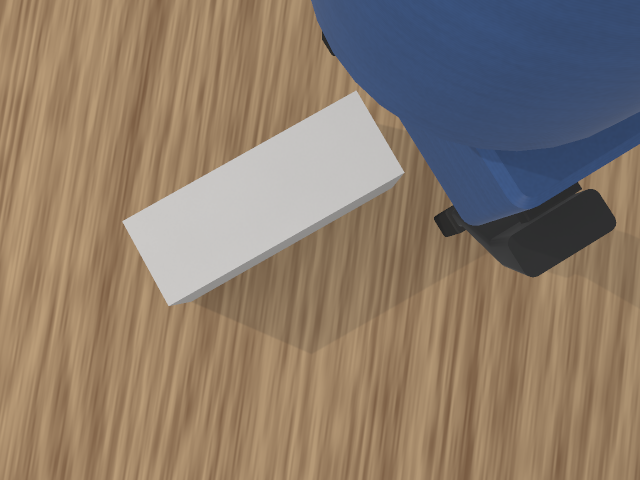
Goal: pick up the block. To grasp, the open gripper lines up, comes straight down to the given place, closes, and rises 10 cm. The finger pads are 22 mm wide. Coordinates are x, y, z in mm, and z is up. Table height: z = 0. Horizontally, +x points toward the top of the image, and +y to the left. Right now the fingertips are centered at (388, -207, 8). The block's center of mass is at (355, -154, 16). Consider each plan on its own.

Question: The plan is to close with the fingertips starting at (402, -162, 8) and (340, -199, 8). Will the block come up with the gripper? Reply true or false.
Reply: true

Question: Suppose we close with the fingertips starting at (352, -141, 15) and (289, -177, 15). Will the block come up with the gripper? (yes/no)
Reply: no

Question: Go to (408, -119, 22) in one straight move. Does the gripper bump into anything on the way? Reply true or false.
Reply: true

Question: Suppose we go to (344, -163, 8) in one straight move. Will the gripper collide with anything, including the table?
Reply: No.

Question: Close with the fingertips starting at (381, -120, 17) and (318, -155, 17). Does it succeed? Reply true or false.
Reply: true

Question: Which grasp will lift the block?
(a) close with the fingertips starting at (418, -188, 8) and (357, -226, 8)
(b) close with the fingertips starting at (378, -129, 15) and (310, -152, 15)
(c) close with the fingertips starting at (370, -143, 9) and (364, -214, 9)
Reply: (b)
